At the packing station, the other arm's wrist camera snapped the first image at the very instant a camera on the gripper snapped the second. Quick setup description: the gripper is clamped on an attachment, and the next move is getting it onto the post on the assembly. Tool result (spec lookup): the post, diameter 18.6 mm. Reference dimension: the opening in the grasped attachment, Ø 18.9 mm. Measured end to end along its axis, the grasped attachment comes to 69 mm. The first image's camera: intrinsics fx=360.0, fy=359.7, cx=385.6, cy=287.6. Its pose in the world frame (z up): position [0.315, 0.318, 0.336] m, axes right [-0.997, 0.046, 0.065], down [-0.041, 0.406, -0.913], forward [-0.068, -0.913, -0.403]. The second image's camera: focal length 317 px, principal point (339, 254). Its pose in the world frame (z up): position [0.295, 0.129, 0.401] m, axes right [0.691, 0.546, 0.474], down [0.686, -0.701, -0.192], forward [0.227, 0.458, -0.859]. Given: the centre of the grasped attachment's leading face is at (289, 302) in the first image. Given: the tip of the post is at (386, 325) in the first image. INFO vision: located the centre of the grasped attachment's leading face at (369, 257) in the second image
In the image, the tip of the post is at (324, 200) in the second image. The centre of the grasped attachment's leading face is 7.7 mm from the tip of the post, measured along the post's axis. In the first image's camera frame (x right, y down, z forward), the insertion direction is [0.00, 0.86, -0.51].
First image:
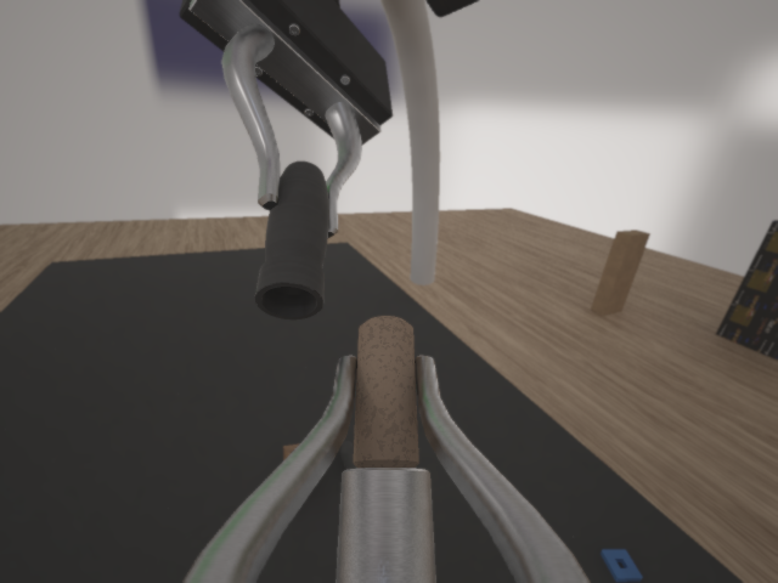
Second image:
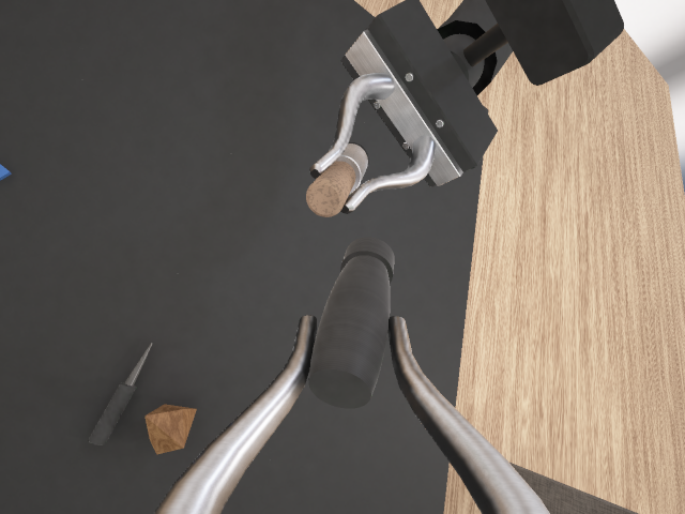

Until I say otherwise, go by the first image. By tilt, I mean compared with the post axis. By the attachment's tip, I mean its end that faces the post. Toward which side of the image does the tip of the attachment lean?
Right
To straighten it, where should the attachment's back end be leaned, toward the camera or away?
It should be leaned toward the camera.
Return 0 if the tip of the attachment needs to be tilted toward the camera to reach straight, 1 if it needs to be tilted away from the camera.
1
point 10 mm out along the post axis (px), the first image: (386, 299)
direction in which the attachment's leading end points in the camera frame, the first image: [0.06, 0.80, -0.59]
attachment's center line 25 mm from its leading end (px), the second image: (361, 292)
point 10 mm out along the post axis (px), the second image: (319, 207)
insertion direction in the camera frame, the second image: [0.17, -0.46, 0.87]
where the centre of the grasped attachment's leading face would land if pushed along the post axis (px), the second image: (371, 250)
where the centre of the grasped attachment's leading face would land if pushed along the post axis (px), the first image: (286, 322)
